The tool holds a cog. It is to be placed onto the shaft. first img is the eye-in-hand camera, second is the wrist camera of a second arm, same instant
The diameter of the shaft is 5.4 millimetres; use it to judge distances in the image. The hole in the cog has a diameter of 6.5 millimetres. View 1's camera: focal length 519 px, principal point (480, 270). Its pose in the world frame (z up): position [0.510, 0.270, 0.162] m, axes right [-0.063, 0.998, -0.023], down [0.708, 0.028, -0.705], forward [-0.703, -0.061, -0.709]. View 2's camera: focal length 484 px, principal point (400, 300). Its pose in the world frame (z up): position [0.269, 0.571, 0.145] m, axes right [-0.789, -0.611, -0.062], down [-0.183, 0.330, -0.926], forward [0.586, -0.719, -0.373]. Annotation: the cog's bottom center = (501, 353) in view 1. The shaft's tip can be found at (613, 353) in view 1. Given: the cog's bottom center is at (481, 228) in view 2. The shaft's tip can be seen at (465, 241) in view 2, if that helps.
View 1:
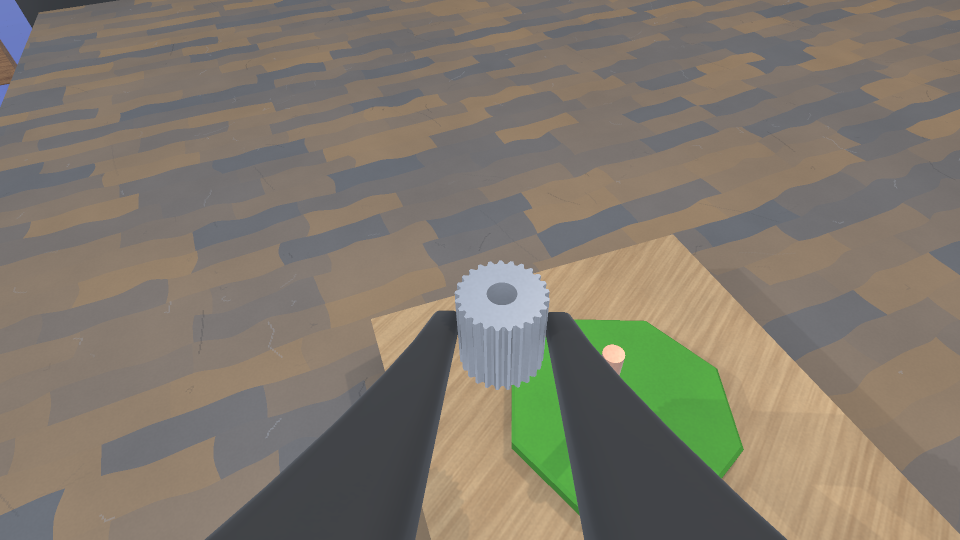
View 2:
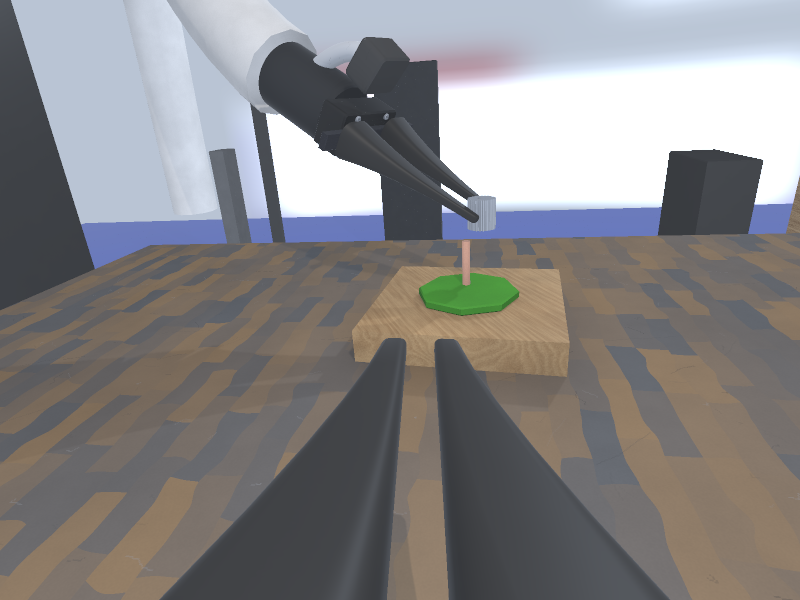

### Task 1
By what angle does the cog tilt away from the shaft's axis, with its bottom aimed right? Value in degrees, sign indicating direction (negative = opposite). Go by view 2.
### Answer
0.0

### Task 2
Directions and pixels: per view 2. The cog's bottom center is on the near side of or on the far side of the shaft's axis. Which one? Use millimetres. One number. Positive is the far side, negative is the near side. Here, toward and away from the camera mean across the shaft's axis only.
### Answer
25

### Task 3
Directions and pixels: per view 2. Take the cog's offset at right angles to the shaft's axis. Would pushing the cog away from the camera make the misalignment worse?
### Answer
Yes

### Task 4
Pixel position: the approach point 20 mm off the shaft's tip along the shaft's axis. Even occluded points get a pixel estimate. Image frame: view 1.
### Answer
(628, 298)

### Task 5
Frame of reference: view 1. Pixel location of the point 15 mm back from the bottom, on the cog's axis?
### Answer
(501, 313)

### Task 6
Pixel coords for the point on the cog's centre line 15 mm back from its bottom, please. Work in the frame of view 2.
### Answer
(481, 207)

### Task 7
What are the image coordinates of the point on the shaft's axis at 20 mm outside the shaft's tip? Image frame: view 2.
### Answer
(465, 211)

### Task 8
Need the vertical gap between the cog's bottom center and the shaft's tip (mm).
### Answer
2

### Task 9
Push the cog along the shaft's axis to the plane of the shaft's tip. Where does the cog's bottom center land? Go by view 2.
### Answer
(481, 231)

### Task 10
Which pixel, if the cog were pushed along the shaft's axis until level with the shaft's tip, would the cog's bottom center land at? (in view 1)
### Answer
(501, 359)
